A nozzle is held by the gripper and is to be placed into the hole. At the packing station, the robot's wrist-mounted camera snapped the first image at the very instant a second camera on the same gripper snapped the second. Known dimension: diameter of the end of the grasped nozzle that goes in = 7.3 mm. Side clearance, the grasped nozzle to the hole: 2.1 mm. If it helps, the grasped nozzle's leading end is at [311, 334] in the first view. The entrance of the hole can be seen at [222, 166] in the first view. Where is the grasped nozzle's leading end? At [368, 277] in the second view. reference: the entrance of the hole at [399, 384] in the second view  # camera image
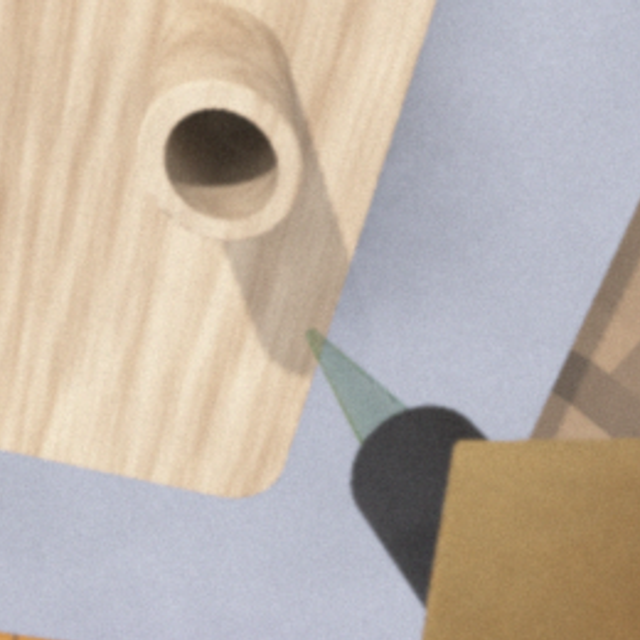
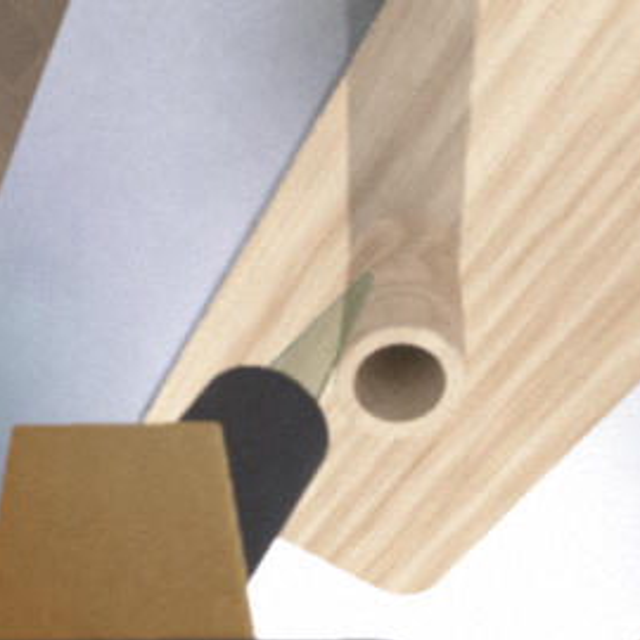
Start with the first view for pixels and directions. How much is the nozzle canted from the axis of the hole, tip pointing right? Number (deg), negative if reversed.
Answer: -14
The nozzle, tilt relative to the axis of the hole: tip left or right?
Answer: Left
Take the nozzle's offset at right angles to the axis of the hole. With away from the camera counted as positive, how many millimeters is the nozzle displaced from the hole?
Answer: 15 mm
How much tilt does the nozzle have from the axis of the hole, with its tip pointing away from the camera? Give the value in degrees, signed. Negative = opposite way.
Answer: 4
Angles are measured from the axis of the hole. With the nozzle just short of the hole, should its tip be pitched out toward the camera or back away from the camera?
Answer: Out toward the camera
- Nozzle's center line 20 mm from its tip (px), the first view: [372, 411]
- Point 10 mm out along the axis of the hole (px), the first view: [220, 199]
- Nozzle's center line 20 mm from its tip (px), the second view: [307, 362]
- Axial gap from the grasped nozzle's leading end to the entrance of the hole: 7 mm
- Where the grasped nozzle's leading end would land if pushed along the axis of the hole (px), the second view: [370, 253]
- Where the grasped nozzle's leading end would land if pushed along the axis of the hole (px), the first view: [308, 308]
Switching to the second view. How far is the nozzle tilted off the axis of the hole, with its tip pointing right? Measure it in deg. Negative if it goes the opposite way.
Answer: 15
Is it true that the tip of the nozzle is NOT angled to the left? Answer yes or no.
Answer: yes
